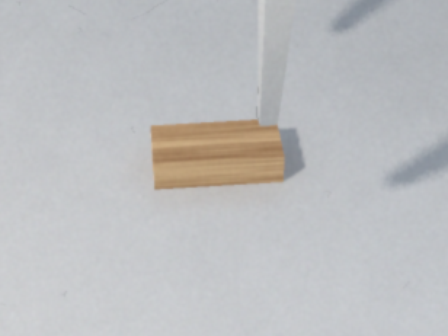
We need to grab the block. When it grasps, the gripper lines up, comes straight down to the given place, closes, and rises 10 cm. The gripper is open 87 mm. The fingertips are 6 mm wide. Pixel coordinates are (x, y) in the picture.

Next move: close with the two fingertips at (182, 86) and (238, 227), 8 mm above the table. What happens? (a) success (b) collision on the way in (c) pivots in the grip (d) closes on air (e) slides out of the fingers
a
